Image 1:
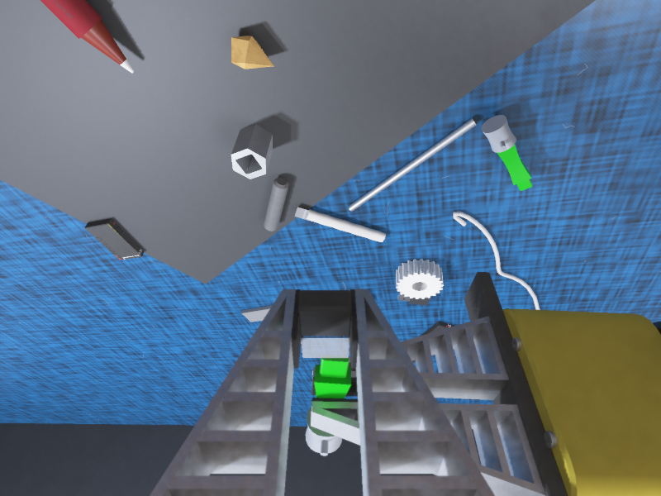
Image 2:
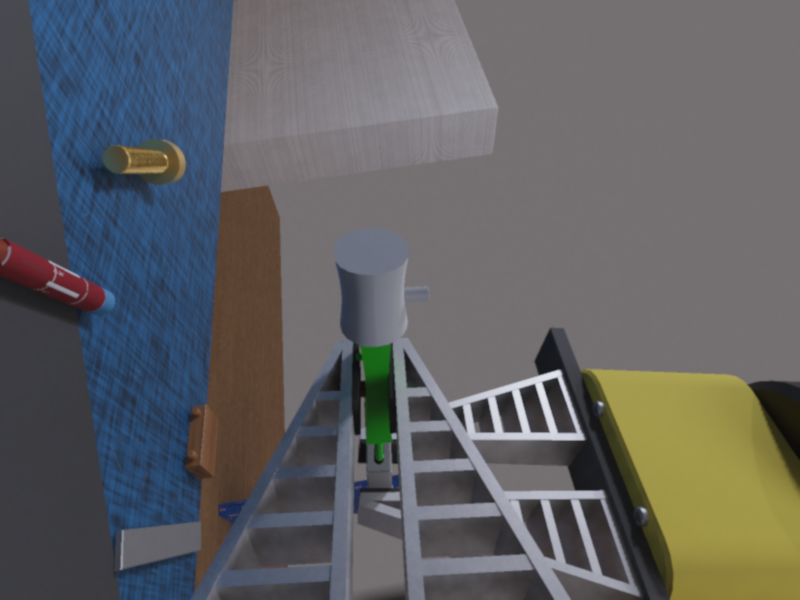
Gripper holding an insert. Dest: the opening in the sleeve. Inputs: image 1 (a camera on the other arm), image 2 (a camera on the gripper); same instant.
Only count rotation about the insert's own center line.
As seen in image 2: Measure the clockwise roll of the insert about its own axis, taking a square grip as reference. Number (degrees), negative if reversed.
-2

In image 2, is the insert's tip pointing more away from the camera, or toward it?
Away

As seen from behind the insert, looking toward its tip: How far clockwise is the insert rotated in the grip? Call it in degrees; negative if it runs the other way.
-2

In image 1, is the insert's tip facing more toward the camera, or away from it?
Toward
